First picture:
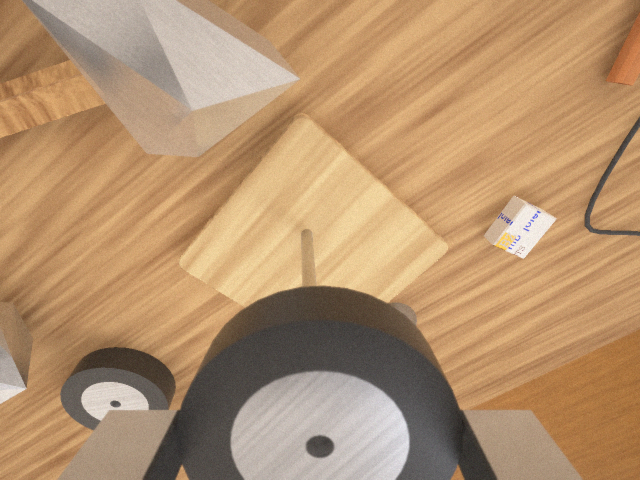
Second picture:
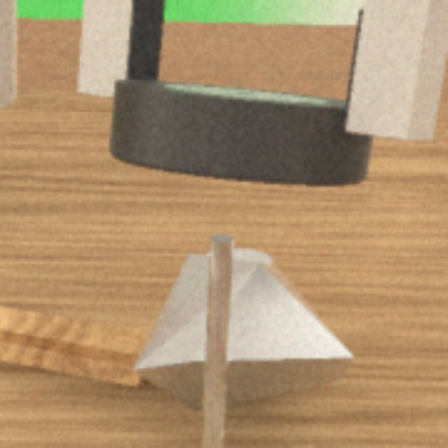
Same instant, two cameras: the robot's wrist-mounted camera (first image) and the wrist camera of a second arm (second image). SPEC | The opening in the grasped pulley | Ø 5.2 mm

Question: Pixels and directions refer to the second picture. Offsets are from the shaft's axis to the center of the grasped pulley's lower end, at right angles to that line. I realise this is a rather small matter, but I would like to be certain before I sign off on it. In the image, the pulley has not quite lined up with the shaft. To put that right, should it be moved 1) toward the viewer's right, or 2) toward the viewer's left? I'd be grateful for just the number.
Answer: 2
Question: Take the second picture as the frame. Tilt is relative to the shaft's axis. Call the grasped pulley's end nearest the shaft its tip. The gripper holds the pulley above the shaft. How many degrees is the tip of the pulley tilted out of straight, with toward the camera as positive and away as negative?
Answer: +11°
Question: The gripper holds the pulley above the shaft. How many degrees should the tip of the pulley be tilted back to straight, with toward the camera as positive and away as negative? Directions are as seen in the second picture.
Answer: -11°
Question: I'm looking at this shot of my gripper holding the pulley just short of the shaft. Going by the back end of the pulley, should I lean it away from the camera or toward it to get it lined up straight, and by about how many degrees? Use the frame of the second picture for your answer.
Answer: Toward the camera, 11°
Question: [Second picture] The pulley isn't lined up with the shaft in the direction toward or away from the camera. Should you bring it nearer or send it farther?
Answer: Nearer
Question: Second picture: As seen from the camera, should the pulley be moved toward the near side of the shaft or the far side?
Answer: near
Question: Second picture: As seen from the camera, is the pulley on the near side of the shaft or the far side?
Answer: far
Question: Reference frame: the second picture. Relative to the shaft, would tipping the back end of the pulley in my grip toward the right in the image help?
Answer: No
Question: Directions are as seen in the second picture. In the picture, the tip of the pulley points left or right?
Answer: left
